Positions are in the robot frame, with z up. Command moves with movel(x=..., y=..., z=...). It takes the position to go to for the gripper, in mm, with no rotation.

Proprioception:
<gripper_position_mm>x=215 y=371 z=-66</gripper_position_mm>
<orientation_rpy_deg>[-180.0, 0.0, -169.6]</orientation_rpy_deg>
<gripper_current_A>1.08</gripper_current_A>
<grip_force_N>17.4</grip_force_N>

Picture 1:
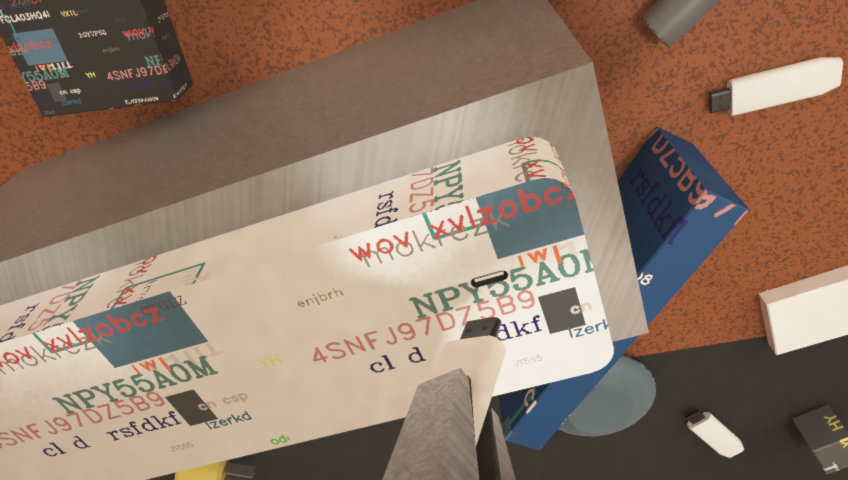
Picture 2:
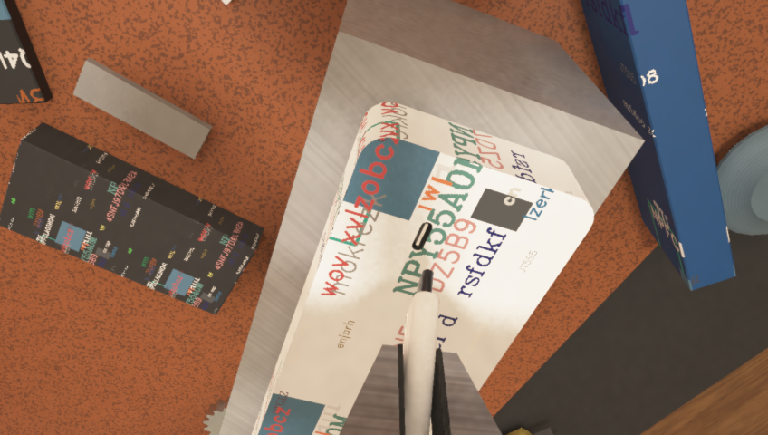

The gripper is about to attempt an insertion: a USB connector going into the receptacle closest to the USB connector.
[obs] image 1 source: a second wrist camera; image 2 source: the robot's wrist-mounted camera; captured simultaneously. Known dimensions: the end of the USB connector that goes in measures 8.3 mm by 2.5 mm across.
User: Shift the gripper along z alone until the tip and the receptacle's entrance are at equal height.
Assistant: movel(x=215, y=371, z=-78)
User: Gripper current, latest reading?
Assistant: 1.08 A
